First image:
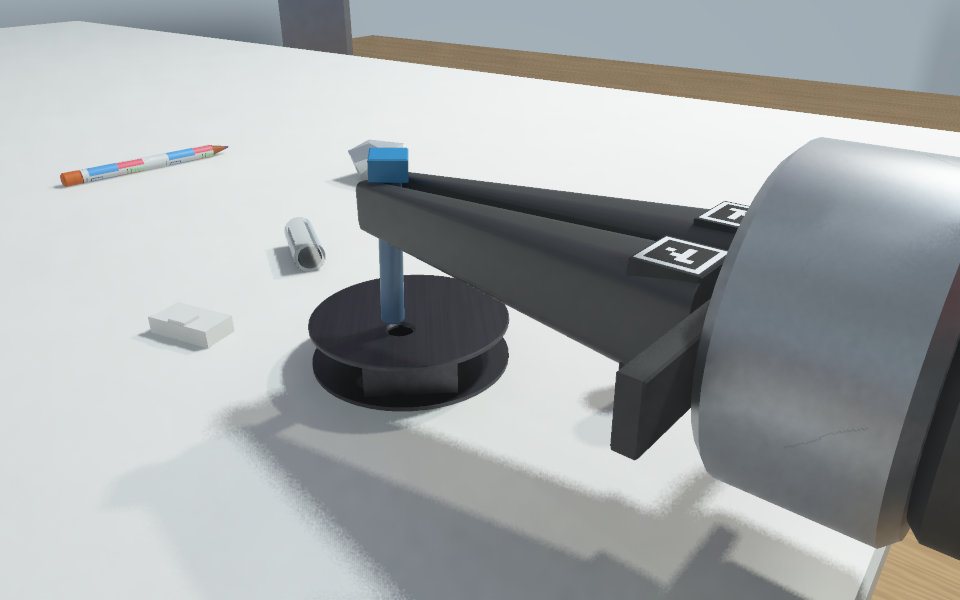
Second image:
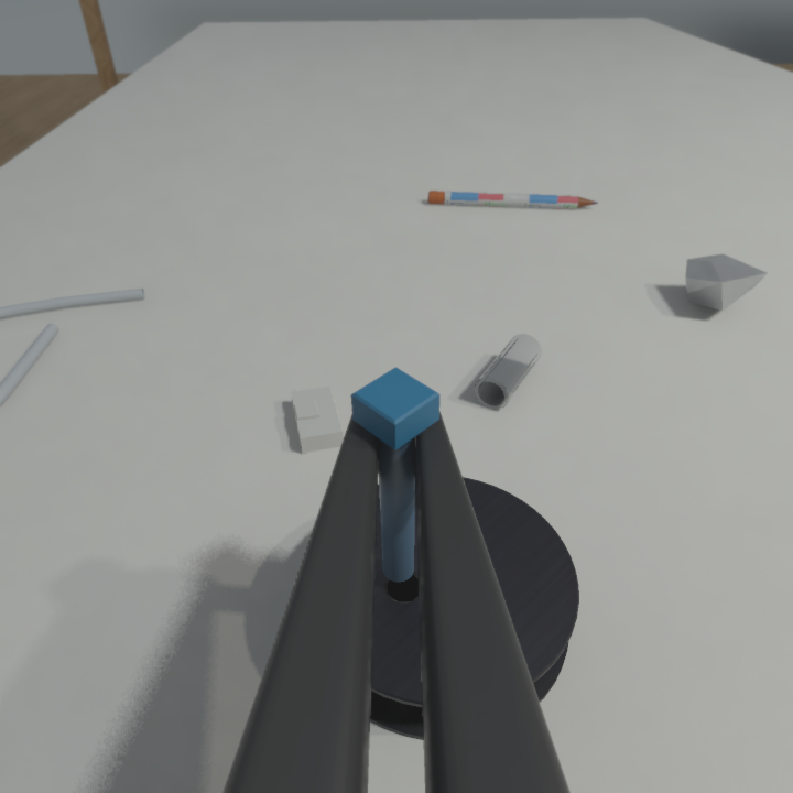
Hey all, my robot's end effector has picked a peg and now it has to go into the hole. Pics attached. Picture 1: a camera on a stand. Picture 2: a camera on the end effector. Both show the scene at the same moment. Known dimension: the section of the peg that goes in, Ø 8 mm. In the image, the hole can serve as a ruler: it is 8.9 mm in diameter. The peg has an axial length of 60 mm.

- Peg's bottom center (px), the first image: [392, 319]
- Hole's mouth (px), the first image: [400, 329]
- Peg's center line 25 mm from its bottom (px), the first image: [391, 254]
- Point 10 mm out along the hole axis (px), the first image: [399, 303]
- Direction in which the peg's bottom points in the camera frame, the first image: [-0.03, 0.88, 0.48]
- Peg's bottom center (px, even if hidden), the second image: [398, 569]
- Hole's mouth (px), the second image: [404, 585]
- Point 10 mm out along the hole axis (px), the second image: [404, 560]
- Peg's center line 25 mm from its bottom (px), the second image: [397, 506]
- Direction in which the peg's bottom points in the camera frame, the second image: [0.01, 0.76, 0.65]
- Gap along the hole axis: 3.8 mm
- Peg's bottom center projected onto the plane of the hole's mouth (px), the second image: [398, 578]
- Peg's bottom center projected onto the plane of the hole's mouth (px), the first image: [393, 328]

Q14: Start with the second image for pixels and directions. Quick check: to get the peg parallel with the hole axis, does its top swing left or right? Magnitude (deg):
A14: 0°

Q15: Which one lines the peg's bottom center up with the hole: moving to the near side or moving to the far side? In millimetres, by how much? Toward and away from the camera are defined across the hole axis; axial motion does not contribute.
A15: 2.1 mm to the near side

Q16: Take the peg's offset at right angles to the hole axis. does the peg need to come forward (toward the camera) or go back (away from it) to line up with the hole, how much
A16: forward, 2.1 mm

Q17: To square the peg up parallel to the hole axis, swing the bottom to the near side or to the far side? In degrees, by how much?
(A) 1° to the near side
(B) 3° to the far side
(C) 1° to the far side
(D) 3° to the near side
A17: D

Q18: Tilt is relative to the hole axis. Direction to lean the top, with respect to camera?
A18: Away from the camera.

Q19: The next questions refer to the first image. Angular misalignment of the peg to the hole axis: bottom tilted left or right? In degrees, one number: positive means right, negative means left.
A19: -2

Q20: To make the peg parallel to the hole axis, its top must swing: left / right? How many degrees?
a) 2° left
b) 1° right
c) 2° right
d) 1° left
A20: a
